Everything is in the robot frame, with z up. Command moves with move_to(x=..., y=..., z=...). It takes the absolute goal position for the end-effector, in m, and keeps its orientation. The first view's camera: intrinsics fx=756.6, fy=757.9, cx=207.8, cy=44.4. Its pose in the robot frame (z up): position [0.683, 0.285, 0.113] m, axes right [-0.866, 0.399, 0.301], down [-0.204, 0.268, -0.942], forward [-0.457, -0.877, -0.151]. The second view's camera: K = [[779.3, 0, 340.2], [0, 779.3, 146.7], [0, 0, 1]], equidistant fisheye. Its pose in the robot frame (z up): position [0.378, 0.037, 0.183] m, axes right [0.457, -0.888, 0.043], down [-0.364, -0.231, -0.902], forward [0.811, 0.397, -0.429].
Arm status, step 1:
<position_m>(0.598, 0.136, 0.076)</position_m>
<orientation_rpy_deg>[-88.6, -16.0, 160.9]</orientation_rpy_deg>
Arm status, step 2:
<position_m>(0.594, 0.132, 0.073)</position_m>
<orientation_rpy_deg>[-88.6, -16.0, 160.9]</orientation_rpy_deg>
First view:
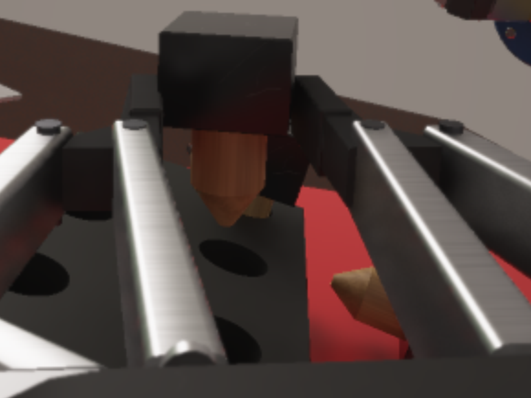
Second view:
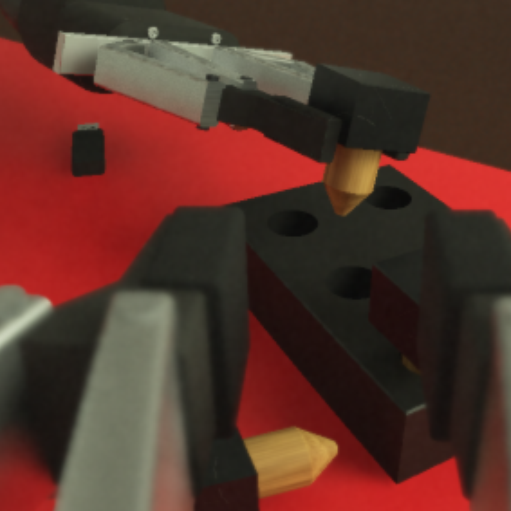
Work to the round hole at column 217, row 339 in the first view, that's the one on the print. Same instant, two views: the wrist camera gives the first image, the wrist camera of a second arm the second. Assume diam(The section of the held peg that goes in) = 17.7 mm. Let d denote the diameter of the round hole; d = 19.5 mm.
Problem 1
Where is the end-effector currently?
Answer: (0.594, 0.132, 0.073)
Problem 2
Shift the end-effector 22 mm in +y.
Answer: move_to(x=0.594, y=0.154, z=0.073)
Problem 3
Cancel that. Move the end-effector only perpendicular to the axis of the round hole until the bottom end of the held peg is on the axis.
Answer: move_to(x=0.602, y=0.156, z=0.073)
